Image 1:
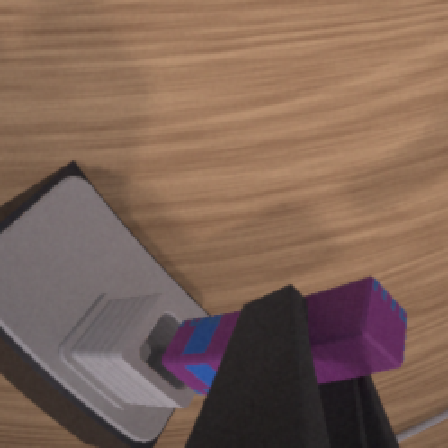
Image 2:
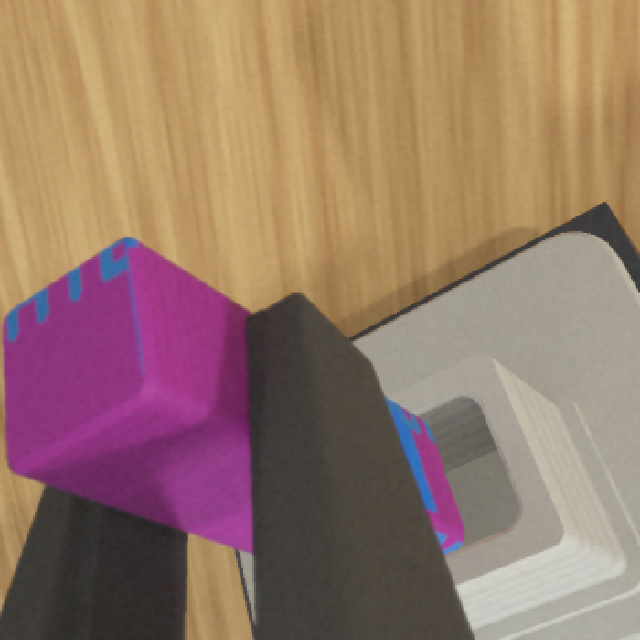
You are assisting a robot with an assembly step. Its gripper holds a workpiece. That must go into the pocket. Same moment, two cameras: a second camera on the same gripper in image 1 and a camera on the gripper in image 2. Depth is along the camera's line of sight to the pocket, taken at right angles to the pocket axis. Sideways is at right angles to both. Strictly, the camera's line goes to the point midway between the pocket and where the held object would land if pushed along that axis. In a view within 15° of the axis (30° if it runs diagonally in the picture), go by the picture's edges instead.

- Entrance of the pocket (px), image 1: x=174, y=350
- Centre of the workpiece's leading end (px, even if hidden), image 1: x=191, y=357
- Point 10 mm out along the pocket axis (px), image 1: x=202, y=349
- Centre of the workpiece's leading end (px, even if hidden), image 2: x=390, y=503
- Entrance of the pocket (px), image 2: x=435, y=478
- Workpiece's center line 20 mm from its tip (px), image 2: x=287, y=454
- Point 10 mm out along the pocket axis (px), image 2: x=395, y=460
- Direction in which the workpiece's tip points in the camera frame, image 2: [0.60, 0.44, 0.67]
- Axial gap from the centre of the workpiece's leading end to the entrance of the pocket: 10.4 mm
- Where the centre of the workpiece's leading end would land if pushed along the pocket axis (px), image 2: x=432, y=520
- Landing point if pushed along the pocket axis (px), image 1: x=161, y=358
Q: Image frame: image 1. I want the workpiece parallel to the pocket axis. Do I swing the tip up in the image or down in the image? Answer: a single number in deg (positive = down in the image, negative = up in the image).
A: -2
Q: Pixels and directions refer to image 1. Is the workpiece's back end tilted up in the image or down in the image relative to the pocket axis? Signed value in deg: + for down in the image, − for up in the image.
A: -2
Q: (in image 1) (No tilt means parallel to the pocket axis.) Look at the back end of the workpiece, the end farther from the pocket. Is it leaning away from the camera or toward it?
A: Away
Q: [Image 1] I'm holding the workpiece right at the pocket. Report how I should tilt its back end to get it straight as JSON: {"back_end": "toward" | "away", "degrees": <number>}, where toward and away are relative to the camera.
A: {"back_end": "toward", "degrees": 2}
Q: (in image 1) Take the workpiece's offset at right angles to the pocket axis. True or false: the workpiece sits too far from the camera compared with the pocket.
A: False
